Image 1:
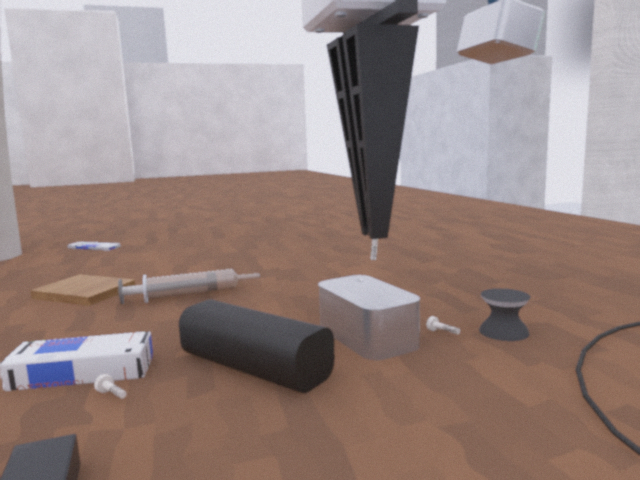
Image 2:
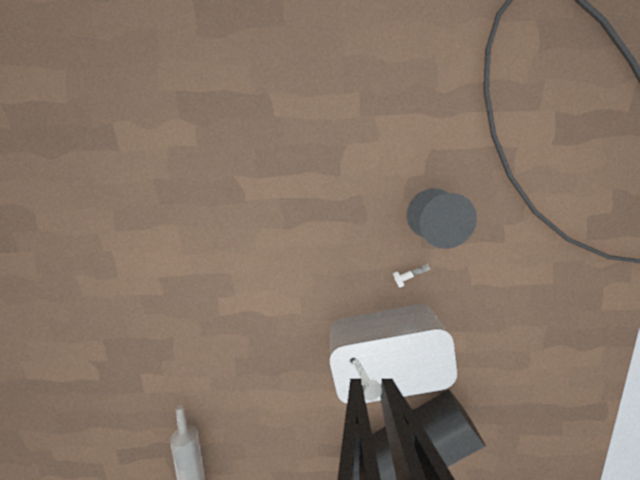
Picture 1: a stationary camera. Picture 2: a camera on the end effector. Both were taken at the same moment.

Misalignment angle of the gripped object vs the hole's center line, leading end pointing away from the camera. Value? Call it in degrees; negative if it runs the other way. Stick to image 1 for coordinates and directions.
14
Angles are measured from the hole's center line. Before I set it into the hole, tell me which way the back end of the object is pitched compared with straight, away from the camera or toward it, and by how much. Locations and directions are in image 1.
Toward the camera by 14°
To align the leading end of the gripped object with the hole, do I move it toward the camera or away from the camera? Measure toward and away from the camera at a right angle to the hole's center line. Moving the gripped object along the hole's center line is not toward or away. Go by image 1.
toward
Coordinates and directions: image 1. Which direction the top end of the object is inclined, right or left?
It is inclined to the right.
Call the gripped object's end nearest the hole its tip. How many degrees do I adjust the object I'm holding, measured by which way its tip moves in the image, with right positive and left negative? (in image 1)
5°
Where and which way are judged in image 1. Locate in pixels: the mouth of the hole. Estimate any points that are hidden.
(360, 280)
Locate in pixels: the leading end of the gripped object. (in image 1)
(373, 258)
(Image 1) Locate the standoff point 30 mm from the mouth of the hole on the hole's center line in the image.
(359, 225)
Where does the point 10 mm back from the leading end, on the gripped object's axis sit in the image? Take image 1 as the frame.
(374, 242)
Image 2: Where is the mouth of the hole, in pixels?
(353, 361)
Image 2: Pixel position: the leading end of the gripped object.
(356, 362)
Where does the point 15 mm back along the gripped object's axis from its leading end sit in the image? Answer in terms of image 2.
(370, 388)
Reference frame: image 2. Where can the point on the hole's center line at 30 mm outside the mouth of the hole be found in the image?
(360, 416)
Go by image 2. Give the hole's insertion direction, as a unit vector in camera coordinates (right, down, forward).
[0.00, -0.24, 0.97]
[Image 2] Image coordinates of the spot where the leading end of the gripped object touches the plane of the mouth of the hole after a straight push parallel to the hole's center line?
(353, 346)
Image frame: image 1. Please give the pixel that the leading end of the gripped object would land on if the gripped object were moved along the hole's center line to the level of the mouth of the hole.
(373, 278)
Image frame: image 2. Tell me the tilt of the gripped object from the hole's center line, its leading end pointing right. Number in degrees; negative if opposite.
-15
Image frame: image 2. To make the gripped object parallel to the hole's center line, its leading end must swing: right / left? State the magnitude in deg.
right, 15°
